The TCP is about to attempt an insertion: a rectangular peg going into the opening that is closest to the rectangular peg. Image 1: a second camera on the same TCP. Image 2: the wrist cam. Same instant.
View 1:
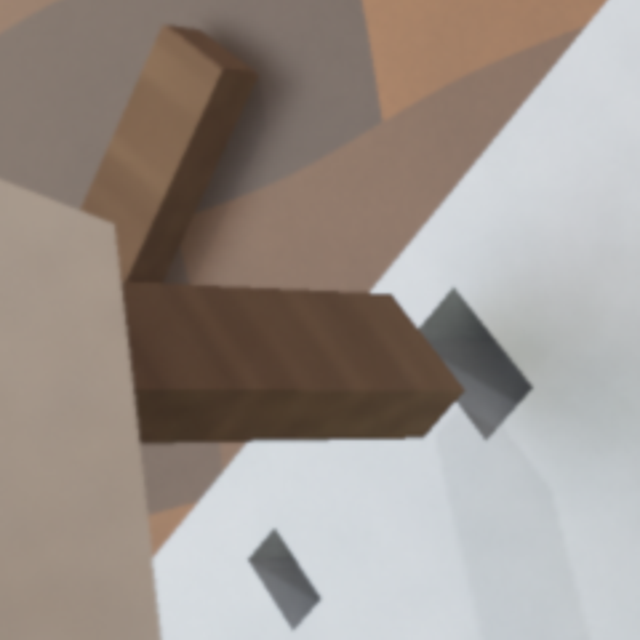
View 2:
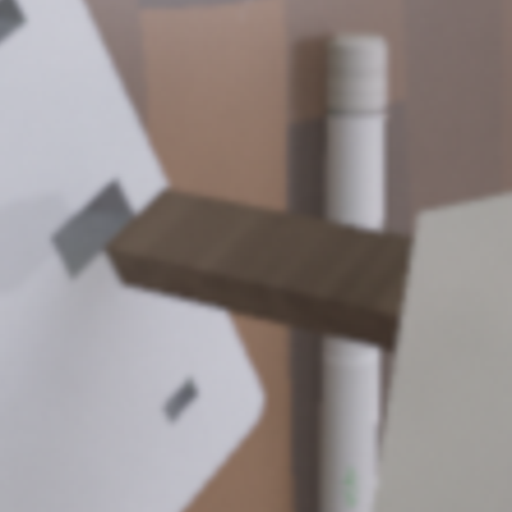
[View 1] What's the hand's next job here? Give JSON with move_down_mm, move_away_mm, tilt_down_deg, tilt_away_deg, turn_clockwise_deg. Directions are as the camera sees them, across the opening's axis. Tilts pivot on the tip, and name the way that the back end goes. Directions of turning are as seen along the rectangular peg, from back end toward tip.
{"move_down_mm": -0.3, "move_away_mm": -0.2, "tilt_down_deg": 0, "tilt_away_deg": 0, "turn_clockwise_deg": 0}
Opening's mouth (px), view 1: (469, 362)
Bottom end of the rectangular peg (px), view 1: (409, 365)
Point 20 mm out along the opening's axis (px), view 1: (312, 361)
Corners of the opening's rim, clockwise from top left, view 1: (453, 285), (533, 387), (486, 441), (408, 339)
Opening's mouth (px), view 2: (94, 227)
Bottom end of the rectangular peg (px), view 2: (140, 235)
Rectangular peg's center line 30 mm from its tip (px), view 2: (348, 281)
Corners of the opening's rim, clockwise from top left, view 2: (49, 237), (116, 175), (137, 218), (72, 281)
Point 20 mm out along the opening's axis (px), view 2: (222, 255)
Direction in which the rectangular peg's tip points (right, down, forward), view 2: [-0.86, -0.09, 0.51]
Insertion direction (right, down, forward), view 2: [-0.85, -0.09, 0.51]
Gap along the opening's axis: 7.7 mm
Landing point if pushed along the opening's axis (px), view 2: (93, 225)
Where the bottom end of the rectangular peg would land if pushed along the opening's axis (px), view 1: (467, 366)

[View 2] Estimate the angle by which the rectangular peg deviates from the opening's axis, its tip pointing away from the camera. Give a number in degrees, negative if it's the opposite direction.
0
